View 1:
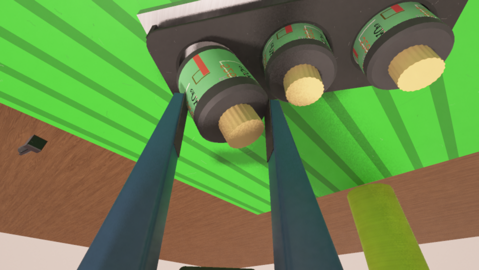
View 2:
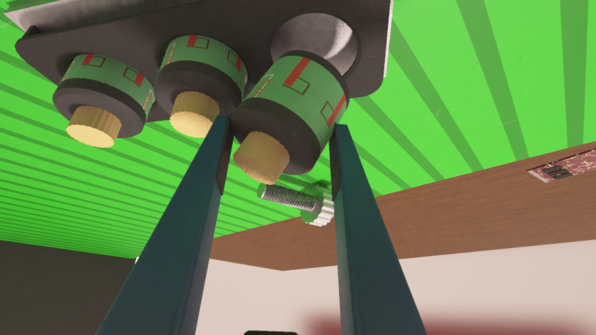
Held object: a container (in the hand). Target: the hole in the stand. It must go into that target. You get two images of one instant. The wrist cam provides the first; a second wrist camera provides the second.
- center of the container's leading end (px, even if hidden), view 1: (208, 75)
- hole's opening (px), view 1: (210, 72)
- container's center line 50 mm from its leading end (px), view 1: (242, 129)
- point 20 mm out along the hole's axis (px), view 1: (207, 90)
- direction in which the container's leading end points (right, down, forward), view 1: [-0.44, -0.71, 0.55]
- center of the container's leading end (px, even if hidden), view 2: (312, 85)
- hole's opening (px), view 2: (313, 56)
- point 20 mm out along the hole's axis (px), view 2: (313, 86)
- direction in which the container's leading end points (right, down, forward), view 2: [0.47, -0.77, 0.43]
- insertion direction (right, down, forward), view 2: [0.02, -0.88, 0.47]
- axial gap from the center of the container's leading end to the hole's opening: 13 mm
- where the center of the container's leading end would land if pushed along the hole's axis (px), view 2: (312, 67)
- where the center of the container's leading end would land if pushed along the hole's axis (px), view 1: (210, 63)

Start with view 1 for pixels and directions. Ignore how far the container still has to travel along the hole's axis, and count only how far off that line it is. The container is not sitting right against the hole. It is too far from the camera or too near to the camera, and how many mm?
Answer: Too near to the camera, by 7 mm.

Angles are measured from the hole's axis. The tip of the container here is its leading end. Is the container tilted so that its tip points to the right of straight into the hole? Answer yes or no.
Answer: no

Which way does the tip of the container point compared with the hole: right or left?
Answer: Left

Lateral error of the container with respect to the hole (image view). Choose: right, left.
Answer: Left

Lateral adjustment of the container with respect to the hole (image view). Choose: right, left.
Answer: Right

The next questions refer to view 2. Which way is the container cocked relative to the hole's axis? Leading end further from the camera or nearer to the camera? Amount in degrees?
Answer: further, 2.4°

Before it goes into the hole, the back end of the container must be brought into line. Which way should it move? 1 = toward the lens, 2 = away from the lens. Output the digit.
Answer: 2
